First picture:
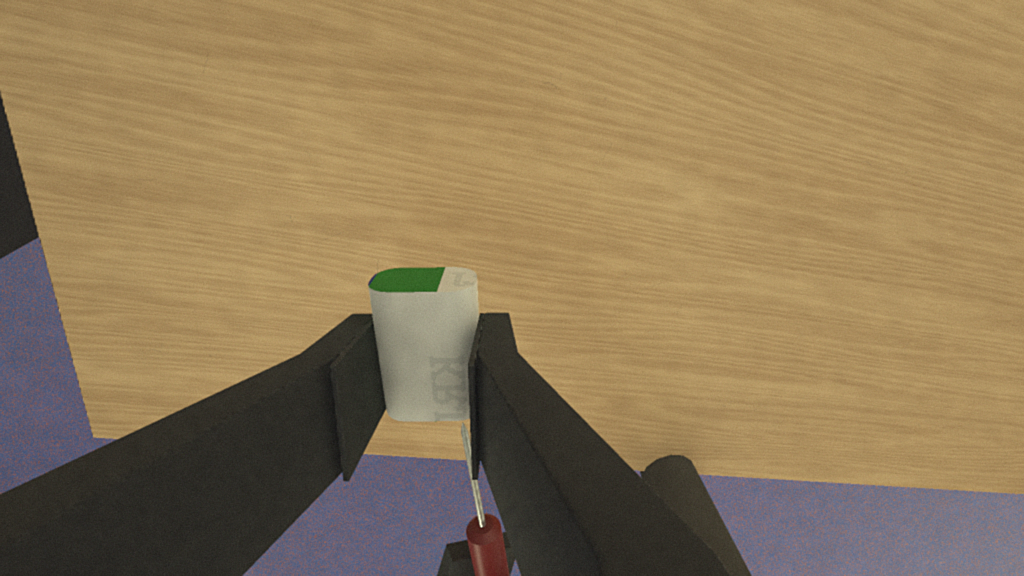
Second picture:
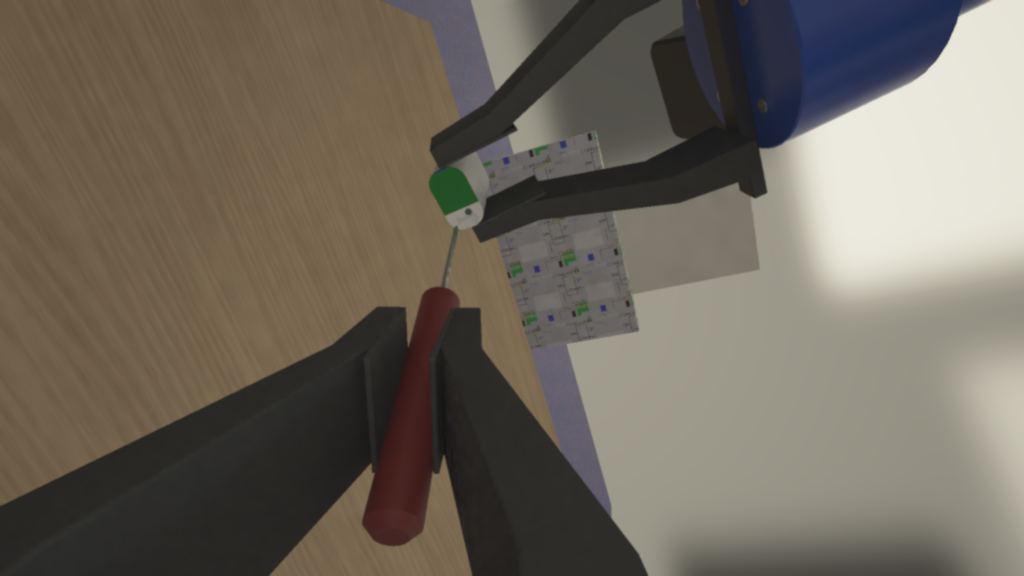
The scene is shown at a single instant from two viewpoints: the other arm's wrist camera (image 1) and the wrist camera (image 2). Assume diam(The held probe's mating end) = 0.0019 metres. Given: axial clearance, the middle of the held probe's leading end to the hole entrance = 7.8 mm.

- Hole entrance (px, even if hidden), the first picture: [458, 406]
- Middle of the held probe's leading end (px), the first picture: [462, 422]
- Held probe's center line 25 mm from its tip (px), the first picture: [476, 491]
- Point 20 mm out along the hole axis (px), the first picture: [463, 469]
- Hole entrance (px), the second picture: [468, 212]
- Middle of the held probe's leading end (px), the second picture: [456, 225]
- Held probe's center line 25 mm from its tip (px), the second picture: [447, 268]
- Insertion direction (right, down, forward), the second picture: [0.01, -0.52, 0.85]
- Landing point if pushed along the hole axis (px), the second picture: [459, 216]
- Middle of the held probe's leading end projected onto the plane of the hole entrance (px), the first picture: [461, 397]
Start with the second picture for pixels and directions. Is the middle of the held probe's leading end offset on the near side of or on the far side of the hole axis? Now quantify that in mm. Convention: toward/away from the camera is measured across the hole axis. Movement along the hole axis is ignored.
2.4 mm to the far side
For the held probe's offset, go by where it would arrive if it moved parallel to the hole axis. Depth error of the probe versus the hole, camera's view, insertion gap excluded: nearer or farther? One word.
farther
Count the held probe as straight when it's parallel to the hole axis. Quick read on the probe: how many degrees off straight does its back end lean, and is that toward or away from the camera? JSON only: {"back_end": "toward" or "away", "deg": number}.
{"back_end": "away", "deg": 5}
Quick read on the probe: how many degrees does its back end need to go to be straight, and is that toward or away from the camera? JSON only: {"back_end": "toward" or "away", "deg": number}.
{"back_end": "toward", "deg": 5}
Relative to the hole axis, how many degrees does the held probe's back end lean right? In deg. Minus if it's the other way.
2
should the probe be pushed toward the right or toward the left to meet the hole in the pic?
toward the right
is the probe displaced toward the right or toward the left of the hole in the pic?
toward the left
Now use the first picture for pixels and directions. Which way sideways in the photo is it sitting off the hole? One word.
right
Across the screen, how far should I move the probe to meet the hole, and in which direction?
0.7 mm to the left
